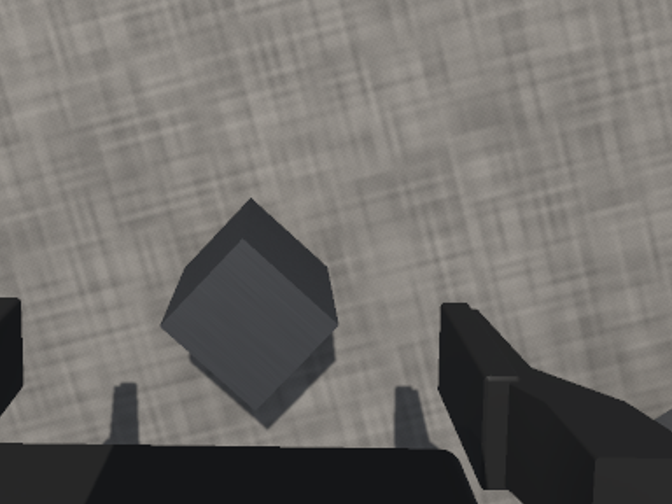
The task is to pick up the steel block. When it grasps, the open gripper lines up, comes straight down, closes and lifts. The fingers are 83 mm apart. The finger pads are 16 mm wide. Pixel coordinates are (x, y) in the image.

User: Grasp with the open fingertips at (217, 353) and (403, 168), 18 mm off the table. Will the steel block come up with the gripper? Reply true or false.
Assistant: true
